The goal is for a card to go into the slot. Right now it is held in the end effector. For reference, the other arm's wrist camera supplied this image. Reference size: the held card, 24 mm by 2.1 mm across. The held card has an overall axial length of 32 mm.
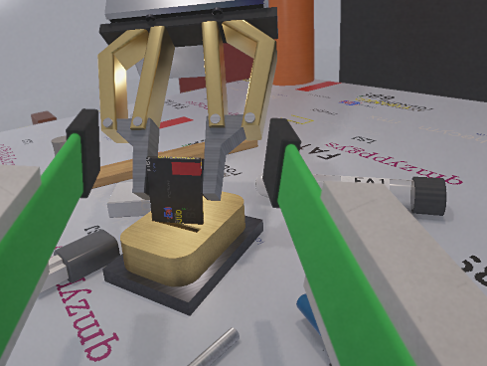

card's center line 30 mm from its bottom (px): (173, 161)
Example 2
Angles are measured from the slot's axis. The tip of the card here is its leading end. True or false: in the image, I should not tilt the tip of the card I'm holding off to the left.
True
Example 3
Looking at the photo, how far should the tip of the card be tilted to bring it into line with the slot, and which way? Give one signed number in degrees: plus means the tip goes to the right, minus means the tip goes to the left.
2°
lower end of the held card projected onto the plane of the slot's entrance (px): (177, 223)
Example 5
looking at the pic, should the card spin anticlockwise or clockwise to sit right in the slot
clockwise
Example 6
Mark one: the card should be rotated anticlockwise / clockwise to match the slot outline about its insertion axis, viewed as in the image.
clockwise
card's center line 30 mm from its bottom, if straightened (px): (170, 161)
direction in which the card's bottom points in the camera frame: [0.06, 0.94, 0.35]
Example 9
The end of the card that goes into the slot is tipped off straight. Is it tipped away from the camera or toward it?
away
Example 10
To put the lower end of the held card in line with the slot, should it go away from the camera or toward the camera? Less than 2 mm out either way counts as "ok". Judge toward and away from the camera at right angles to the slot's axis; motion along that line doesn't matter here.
ok
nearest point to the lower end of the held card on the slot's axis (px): (175, 223)
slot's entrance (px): (175, 224)
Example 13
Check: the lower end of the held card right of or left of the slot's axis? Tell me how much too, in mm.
right, 1.2 mm
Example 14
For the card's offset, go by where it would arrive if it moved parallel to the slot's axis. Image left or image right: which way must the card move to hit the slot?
Image left
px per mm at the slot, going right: 2.2
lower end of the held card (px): (177, 222)
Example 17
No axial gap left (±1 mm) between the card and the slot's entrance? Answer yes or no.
yes
